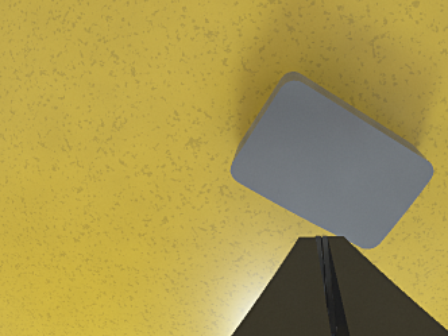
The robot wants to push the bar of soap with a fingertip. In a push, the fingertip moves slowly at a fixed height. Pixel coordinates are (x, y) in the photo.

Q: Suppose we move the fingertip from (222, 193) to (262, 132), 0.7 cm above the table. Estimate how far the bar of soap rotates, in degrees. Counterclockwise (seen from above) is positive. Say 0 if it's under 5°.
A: -28
